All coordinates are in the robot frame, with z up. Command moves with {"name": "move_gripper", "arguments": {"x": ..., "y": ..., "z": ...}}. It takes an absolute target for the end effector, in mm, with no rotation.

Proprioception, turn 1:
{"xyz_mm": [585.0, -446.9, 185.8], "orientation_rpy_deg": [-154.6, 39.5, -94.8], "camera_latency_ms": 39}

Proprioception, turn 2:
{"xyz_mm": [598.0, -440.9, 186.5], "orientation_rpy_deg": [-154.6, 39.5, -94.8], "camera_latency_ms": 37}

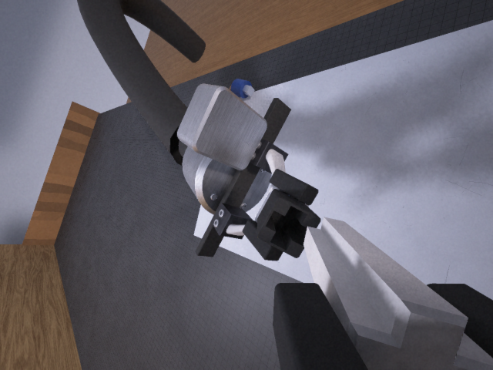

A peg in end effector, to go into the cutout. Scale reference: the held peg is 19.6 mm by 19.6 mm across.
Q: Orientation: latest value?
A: [-154.6, 39.5, -94.8]

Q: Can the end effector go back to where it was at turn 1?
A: {"name": "move_gripper", "arguments": {"x": 585.0, "y": -446.9, "z": 185.8}}

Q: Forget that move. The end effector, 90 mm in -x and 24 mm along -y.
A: {"name": "move_gripper", "arguments": {"x": 508.0, "y": -464.9, "z": 186.5}}
